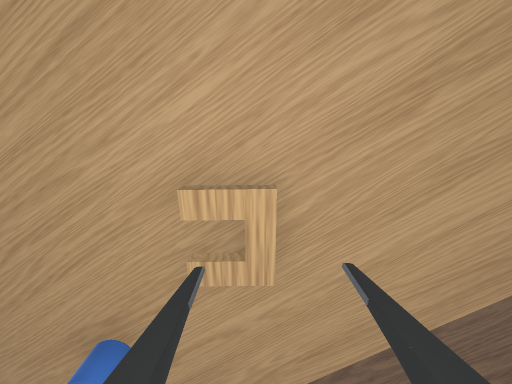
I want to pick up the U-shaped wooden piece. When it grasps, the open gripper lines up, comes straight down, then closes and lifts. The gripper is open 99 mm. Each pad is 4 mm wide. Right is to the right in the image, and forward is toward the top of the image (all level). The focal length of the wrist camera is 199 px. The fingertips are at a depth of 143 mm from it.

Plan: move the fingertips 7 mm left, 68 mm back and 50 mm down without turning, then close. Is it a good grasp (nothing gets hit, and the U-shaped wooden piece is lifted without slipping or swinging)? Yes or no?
No
